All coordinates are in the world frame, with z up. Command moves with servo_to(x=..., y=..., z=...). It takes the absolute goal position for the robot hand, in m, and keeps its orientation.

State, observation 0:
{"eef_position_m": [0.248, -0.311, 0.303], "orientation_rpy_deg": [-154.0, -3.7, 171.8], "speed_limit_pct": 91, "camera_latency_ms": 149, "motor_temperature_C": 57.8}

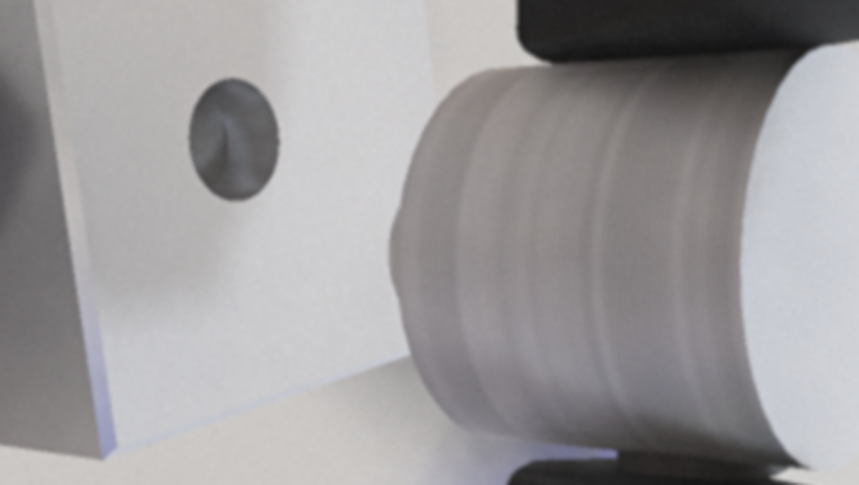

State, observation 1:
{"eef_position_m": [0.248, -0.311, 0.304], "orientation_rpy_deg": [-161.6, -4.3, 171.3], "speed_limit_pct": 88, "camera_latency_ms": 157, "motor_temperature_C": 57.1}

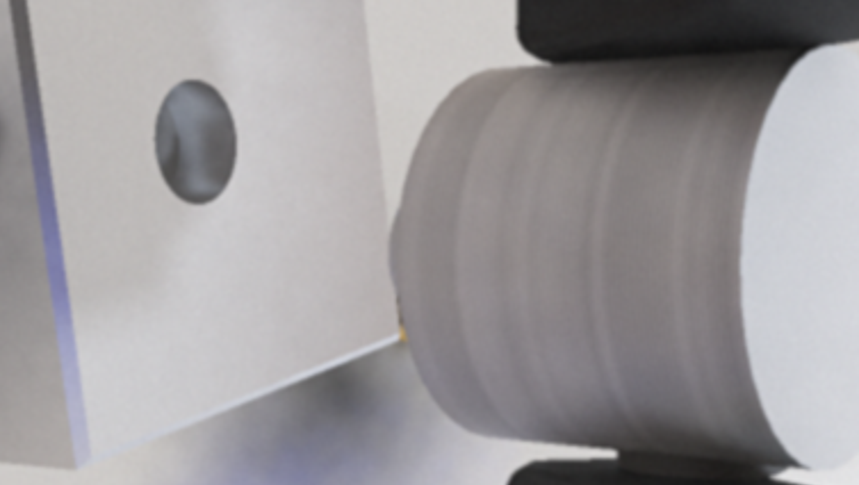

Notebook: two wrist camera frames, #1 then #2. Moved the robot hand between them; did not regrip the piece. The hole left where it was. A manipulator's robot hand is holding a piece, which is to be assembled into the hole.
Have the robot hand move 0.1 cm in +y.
servo_to(x=0.248, y=-0.310, z=0.304)
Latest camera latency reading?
157 ms
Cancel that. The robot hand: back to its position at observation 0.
servo_to(x=0.248, y=-0.311, z=0.303)
